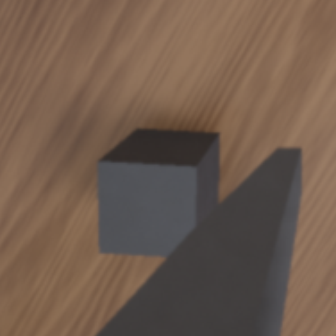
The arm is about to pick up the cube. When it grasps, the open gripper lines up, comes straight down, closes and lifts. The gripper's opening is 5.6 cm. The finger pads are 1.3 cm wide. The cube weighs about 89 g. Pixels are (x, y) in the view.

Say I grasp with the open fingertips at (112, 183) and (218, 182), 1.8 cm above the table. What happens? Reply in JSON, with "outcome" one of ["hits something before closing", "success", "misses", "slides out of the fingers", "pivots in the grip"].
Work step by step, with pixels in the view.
Way in: clear.
The fingers overlap it by 2.8 cm from their tips.
Width at the pads: 4.6 cm
Once gripped, the pads press on it head-on.
Weight: about 89 g
Center of mass: (164, 188), 0.1 cm horizontally from the middle of where it's gripped
The pads can hold that.
Answer: {"outcome": "success"}
